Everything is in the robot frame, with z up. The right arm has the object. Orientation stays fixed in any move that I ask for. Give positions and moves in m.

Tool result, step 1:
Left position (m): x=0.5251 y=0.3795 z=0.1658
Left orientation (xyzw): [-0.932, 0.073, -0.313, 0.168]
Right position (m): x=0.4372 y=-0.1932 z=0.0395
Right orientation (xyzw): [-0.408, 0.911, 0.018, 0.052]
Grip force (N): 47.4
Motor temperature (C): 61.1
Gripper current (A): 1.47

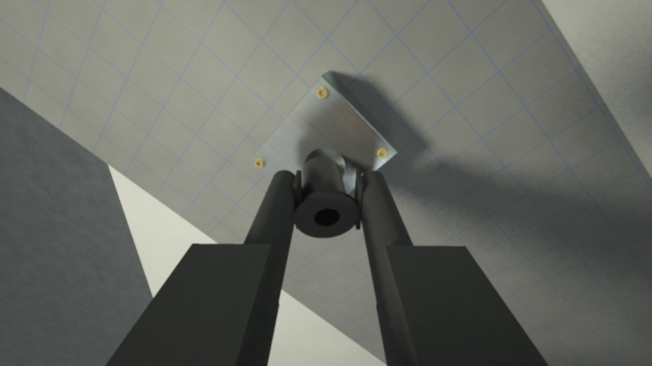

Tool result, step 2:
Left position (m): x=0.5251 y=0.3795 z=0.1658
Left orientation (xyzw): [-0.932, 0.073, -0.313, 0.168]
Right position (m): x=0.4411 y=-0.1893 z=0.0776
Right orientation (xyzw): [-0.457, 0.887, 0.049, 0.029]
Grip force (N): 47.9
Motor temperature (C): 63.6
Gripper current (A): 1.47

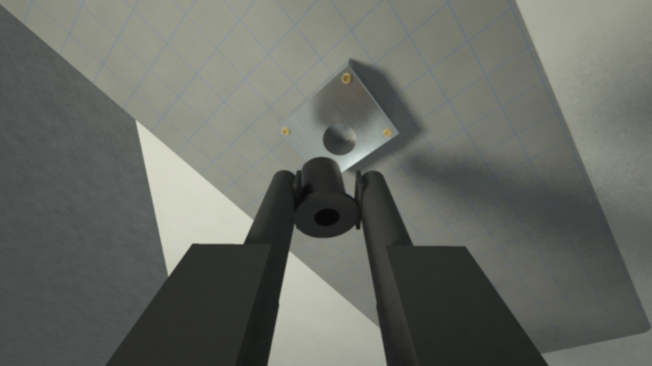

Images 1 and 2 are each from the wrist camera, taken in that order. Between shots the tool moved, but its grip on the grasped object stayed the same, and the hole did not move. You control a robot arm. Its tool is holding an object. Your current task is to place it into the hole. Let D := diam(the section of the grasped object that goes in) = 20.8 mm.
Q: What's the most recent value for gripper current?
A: 1.47 A
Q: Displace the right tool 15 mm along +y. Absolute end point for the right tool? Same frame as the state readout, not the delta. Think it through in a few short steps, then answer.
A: Now at x=0.4411 y=-0.1893 z=0.0776
Move by x=0.0000 y=0.0150 z=0.0000
x: 0.4411 + 0.0000 = 0.4411
y: -0.1893 + 0.0150 = -0.1743
z: 0.0776 + 0.0000 = 0.0776
So: x=0.4411 y=-0.1743 z=0.0776
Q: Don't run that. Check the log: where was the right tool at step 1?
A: x=0.4372 y=-0.1932 z=0.0395
